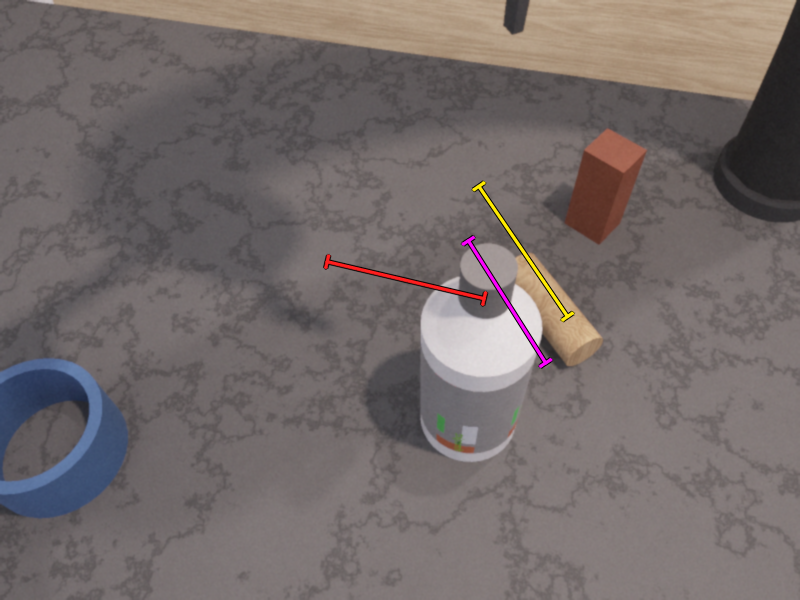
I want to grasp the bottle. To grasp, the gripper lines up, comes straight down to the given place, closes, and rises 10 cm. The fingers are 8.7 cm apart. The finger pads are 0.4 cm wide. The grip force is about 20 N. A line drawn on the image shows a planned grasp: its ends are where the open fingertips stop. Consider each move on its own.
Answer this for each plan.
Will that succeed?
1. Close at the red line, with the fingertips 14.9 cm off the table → No.
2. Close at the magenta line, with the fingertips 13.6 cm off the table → No.
